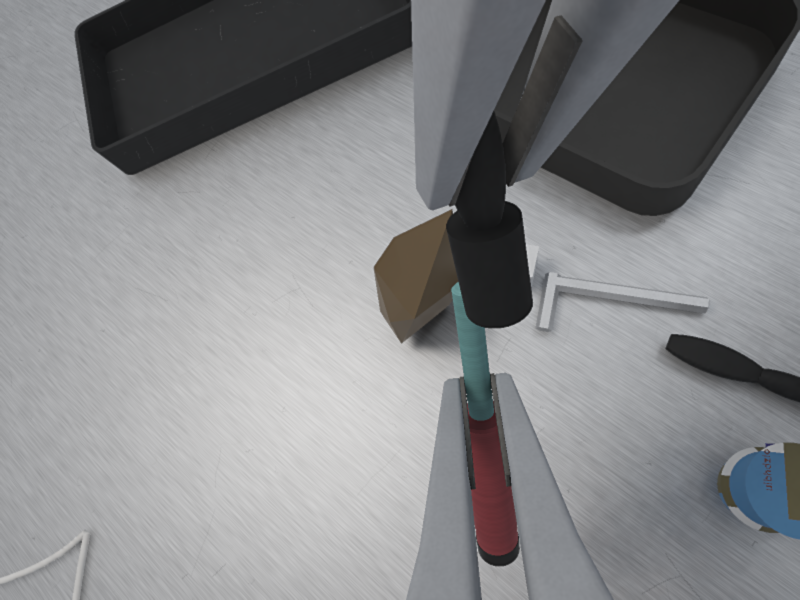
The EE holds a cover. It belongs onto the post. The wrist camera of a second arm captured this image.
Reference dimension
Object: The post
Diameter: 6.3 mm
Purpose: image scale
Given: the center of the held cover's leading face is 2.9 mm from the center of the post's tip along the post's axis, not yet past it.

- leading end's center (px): (498,306)
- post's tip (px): (465,285)
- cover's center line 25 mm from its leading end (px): (478,192)
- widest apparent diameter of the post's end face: 21 px
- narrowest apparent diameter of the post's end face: 11 px
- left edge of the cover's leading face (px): (465,311)
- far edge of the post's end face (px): (465,279)
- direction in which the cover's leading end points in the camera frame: [0.24, 0.75, 0.62]
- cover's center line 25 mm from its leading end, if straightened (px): (487,182)
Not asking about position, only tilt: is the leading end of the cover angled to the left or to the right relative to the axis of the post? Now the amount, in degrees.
right, 4°
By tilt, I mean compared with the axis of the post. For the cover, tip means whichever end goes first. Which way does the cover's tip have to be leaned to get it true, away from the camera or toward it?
Toward
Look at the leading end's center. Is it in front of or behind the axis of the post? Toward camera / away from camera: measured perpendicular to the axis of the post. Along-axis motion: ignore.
in front
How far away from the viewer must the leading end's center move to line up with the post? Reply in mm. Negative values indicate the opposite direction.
13.9
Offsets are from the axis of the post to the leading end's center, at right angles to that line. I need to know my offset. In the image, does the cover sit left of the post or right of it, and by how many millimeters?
Right of it, 6.2 mm
